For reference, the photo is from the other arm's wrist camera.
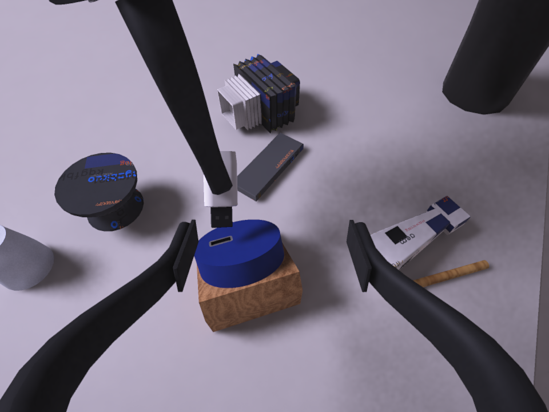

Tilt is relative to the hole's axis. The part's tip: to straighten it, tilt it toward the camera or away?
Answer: Away, by 17°.
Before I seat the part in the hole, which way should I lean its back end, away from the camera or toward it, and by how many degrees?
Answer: Toward the camera, by 17 degrees.
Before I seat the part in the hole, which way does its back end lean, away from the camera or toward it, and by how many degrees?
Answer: Away from the camera, by 17 degrees.
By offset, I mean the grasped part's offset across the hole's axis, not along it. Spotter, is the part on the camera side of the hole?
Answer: Yes
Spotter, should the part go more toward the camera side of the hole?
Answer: No
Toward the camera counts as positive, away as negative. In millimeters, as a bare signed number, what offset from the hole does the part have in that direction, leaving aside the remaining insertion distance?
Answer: 9.1
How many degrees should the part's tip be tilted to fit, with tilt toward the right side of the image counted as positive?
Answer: 14°
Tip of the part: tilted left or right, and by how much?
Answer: Left by 14°
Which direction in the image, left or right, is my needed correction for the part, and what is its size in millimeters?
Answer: Left, 2.8 mm
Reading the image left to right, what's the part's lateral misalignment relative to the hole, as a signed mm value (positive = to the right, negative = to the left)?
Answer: +2.8 mm
